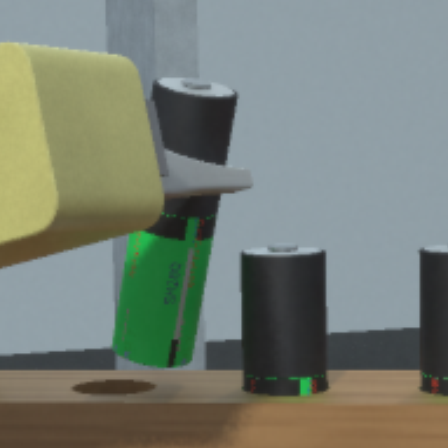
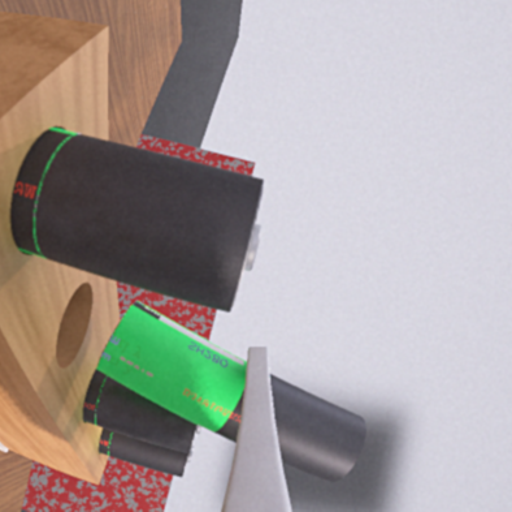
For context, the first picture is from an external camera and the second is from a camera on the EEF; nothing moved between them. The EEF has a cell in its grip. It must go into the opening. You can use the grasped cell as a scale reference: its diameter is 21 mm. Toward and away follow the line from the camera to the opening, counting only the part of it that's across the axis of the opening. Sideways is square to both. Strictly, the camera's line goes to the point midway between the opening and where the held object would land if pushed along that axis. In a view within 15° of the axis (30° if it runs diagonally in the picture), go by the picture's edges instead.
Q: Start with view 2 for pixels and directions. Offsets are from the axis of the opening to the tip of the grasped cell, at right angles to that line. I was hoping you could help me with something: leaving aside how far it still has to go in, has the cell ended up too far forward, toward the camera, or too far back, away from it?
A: back

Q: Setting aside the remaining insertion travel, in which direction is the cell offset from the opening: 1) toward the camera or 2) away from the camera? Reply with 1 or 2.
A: 2

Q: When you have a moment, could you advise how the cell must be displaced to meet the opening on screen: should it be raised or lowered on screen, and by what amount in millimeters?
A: Lowered, 1.2 mm

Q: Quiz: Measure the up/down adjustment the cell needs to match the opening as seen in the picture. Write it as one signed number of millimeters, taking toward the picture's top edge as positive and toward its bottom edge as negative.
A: -1.2 mm

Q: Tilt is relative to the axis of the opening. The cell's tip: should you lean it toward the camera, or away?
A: away

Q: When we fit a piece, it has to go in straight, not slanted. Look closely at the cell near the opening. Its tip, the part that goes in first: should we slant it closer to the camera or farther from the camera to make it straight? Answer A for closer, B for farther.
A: B

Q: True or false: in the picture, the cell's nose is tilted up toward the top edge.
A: True

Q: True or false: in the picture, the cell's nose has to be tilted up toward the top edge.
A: False
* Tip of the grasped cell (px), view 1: [151, 353]
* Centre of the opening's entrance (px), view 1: [113, 387]
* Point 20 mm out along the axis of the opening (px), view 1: [111, 309]
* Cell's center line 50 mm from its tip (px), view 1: [182, 165]
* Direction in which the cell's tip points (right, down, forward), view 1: [-0.13, 0.94, 0.31]
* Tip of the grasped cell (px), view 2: [116, 334]
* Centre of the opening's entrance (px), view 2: [75, 325]
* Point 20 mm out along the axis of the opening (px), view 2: [154, 350]
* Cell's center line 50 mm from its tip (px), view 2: [283, 422]
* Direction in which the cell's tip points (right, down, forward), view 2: [-0.87, -0.49, 0.01]
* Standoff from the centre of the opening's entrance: 7.9 mm
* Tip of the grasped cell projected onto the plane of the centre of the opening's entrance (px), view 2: [88, 325]
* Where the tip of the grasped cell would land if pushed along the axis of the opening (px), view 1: [152, 383]

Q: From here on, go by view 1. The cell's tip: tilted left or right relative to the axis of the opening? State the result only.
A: Left

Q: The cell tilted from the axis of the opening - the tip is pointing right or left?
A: Left
